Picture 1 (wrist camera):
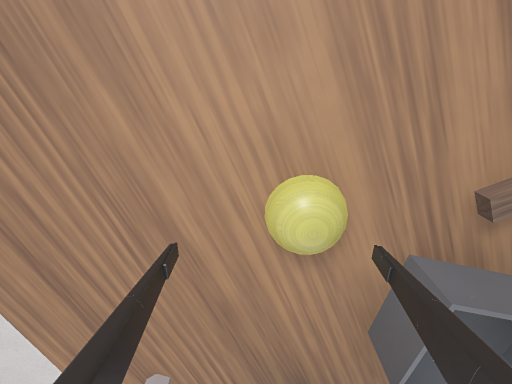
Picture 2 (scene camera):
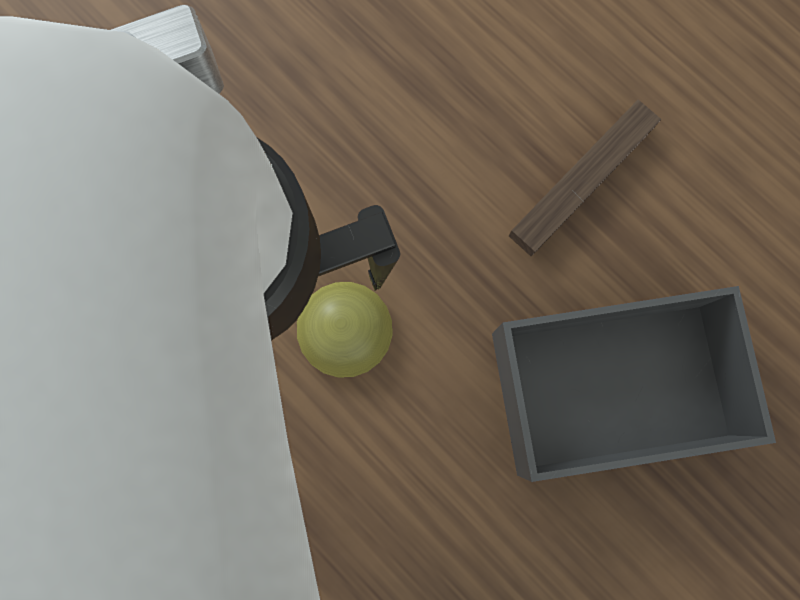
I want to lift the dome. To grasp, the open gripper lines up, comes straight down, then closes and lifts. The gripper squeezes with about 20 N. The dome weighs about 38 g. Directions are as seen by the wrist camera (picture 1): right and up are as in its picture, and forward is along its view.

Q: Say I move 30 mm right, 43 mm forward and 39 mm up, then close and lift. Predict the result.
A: It slips out as the fingers close.

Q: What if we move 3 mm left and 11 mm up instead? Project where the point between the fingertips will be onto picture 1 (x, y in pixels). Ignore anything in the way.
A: [270, 230]

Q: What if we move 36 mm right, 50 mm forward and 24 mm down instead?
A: [319, 268]

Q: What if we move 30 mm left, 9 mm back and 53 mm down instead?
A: [216, 360]

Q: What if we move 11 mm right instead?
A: [294, 250]

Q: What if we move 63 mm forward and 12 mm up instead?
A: [269, 216]

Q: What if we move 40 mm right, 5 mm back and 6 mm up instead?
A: [352, 240]

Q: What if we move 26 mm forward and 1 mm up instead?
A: [272, 239]
